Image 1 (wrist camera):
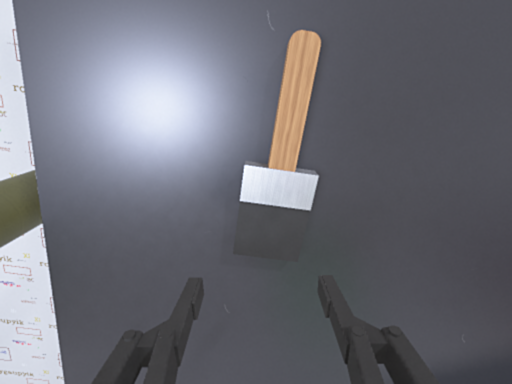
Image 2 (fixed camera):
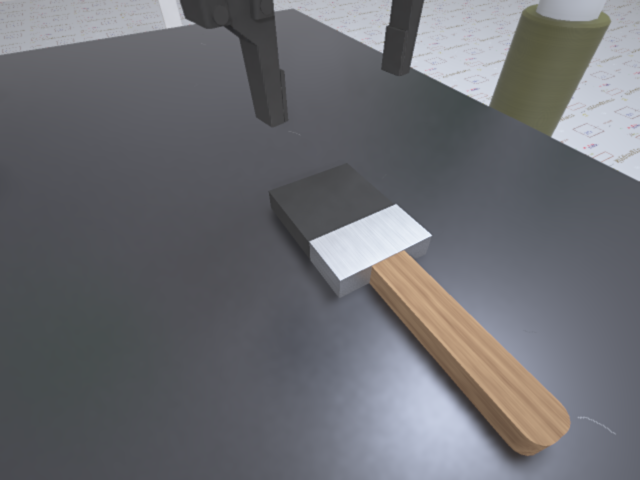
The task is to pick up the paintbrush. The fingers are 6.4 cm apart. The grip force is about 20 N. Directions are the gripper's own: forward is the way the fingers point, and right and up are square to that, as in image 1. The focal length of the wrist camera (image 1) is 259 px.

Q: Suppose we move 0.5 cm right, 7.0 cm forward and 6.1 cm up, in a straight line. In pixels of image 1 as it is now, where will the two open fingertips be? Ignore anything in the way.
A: (220, 153) and (307, 151)

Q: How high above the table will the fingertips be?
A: -0.6 cm

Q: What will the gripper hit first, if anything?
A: The paintbrush
